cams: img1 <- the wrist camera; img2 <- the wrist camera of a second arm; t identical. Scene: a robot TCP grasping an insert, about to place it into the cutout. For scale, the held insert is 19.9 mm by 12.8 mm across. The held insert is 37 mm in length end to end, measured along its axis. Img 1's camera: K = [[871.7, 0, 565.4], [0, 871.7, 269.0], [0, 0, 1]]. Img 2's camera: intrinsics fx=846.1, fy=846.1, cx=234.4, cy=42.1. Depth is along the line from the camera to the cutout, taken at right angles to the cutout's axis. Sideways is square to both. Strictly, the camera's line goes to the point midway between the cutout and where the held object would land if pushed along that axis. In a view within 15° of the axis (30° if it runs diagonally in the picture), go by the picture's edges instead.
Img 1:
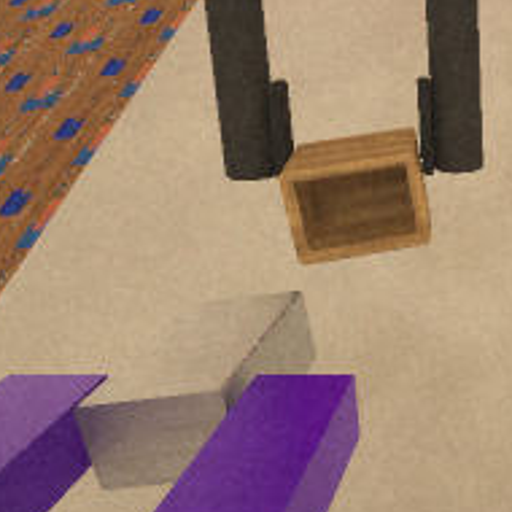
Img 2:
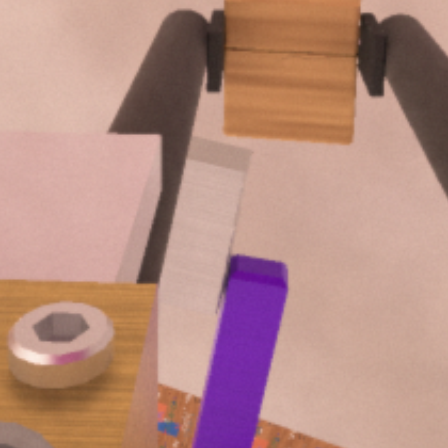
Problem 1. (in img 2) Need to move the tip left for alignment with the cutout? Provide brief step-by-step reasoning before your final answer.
Tip at (206, 150), cutout at (291, 124)
Gap along the axis ≈ 13.7 mm
Pushed straight in, it lands at (206, 93)
Its miss has a component of 85.1 px left
Scale that way ≈ 4.75 px/mm
Offset = 85.1 / 4.75 = 17.9 mm
=> No
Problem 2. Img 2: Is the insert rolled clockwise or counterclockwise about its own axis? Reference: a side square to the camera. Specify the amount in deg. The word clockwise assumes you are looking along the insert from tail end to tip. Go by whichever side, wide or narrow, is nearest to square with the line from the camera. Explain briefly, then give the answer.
Across its tip, its midline runs from (163, 140) to (249, 160)
Square to the camera, that would run from (162, 142) to (249, 158)
So it's rolled about 6° counterclockwise
=> 6° counterclockwise
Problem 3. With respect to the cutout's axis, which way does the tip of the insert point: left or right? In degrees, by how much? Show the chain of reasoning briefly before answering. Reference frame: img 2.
Tip at (206, 150)
30 mm back along its center line: (184, 266)
If it were straight, that would be at (206, 268)
The difference has a component of 21.5 px left
At about 4.25 px/mm, that's 21.5 / 4.25 = 5.1 mm
Its tail end leans asin(5.1 / 30) = 10° that way, so its tip points right
=> 10° right
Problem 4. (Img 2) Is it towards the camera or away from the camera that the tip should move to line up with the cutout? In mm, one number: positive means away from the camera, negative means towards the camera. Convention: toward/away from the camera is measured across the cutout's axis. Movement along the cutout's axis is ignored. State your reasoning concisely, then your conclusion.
Img 2: tip at (206, 150), cutout at (291, 124)
Img 1: tip at (253, 331), cutout at (356, 210)
Let g be the gap along the axis, d the offset away from img 2's camera, and s the offset to the right in img 2
s ≈ -17.9 mm
In img 2 it looks 6.7 mm out along the axis: 0.93 g - 0.37 d - 0.02 s = 6.7
In img 1 it looks 24.1 mm out along the axis: 0.27 g + 0.93 d - 0.25 s = 24.1
Solving: g = 13.6 mm, d = 17.1 mm
=> -17.1
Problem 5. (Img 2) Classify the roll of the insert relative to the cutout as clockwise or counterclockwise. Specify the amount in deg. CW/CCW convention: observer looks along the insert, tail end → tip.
0°
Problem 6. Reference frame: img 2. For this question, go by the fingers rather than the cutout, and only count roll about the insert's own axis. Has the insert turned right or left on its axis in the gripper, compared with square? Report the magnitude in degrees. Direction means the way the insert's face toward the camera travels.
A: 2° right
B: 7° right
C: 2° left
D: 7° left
D
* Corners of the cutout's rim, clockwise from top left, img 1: (292, 184), (405, 166), (418, 234), (308, 253)
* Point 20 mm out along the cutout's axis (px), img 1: (350, 242)
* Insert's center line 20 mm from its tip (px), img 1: (208, 384)
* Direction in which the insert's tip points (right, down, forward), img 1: [0.00, -0.33, 0.94]
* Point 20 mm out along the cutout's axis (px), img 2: (288, 214)
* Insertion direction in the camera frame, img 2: [0.01, -0.96, -0.28]
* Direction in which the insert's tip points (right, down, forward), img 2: [0.18, -0.94, -0.29]
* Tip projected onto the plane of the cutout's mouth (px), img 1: (265, 302)
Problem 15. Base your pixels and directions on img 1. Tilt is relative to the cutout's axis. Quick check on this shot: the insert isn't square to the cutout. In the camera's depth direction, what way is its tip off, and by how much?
Toward the camera, 4°
